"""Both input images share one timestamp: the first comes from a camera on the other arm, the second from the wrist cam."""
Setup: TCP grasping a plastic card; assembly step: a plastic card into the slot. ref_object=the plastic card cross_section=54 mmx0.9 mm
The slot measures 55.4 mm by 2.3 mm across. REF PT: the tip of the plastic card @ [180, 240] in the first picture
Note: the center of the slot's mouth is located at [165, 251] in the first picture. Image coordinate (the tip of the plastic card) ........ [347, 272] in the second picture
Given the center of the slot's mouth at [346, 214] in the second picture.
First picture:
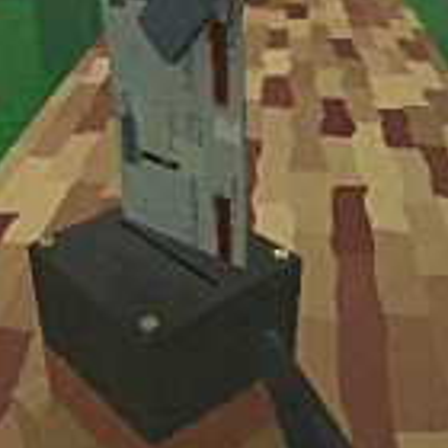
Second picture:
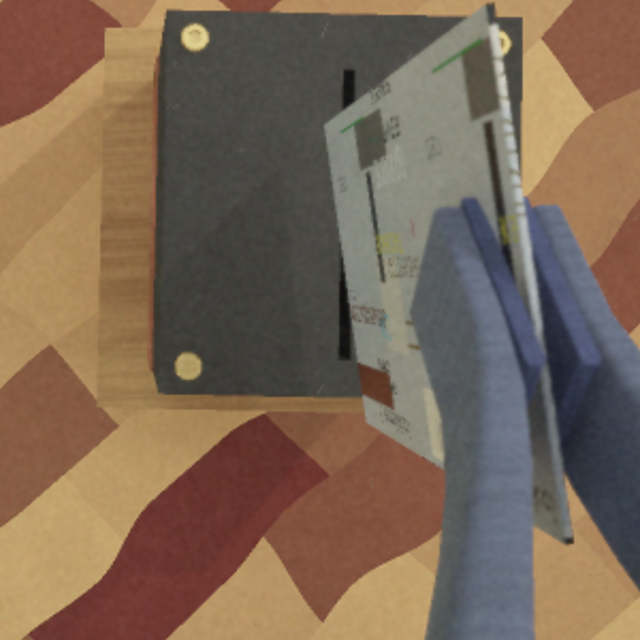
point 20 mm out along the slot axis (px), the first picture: [163, 202]
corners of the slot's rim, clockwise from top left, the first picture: [118, 223], [123, 221], [220, 284], [215, 287]
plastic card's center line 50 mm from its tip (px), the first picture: [173, 99]
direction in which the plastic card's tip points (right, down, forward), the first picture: [0.10, 0.86, 0.50]
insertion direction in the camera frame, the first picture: [0.09, 0.86, 0.51]
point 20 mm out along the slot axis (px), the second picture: [371, 209]
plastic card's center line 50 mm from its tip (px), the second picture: [426, 272]
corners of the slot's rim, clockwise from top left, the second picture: [343, 70], [355, 70], [350, 359], [338, 359]
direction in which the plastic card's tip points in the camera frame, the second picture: [0.00, 0.04, 1.00]
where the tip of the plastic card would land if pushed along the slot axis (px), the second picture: [335, 272]
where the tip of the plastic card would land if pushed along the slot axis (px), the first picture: [181, 266]
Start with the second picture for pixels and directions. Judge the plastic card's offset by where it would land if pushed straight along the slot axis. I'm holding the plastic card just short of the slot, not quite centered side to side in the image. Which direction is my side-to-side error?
Leftward.
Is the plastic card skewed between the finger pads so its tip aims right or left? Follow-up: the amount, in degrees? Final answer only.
0°
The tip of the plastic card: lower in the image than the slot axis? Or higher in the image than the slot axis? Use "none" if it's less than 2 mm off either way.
lower
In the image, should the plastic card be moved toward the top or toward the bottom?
Top
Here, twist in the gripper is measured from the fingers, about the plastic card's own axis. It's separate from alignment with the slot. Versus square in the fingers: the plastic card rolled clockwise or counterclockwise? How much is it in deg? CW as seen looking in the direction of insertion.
counterclockwise, 6°
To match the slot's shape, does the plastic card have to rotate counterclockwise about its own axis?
no
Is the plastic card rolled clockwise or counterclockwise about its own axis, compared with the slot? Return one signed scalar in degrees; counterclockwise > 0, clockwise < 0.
9
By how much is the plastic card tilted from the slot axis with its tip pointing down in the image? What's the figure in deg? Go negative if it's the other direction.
1
